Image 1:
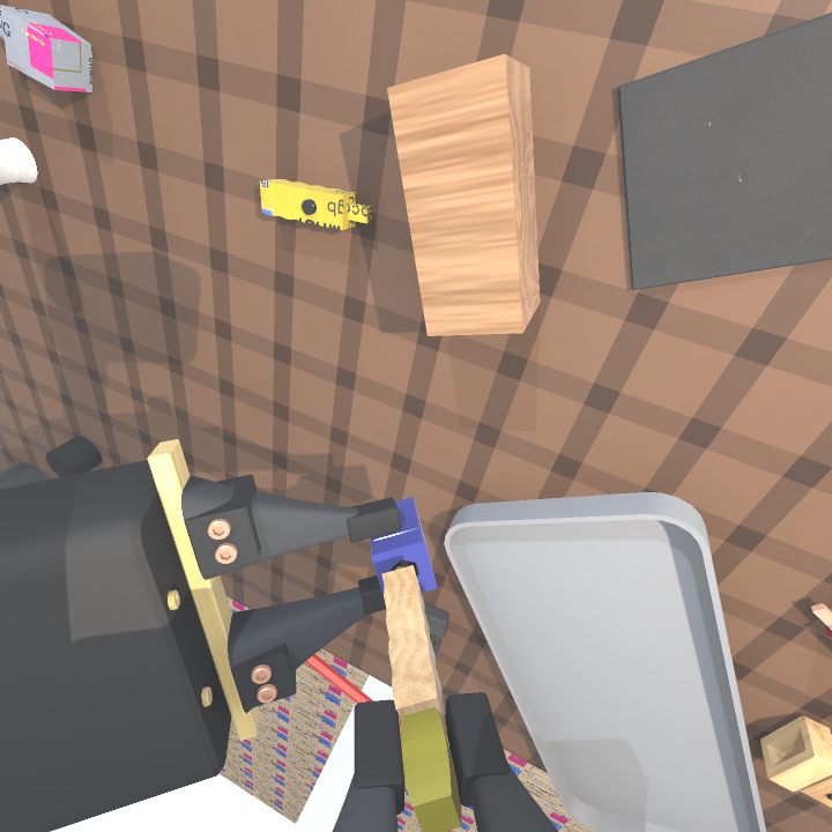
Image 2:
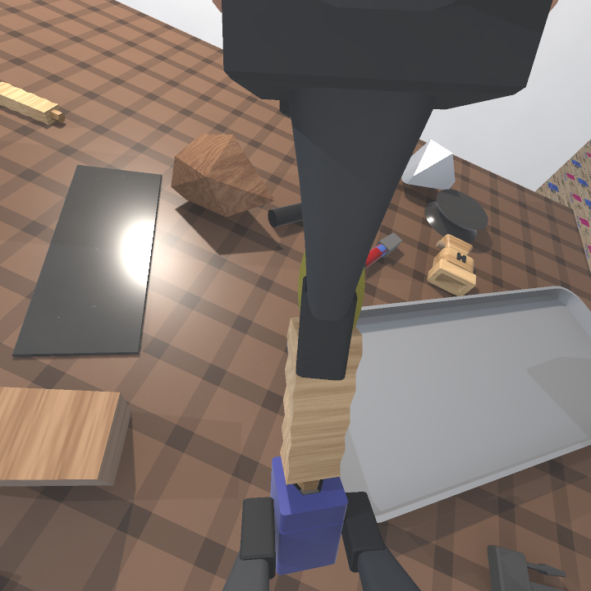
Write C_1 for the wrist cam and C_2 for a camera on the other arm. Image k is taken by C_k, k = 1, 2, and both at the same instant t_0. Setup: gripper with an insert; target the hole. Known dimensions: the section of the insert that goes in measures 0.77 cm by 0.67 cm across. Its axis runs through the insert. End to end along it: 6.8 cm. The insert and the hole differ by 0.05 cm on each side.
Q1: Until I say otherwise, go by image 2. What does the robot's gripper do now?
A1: Shift the insert 1.2 mm away from the camera. Then slide it straight in.
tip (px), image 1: (401, 575)
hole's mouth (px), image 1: (404, 572)
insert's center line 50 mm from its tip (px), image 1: (423, 721)
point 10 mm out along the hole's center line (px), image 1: (408, 593)
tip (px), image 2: (307, 479)
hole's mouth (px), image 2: (307, 479)
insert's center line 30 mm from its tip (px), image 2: (316, 399)
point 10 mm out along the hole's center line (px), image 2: (310, 455)
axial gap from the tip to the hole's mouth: 1.7 mm
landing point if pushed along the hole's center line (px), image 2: (307, 483)
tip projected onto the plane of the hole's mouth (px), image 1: (401, 572)
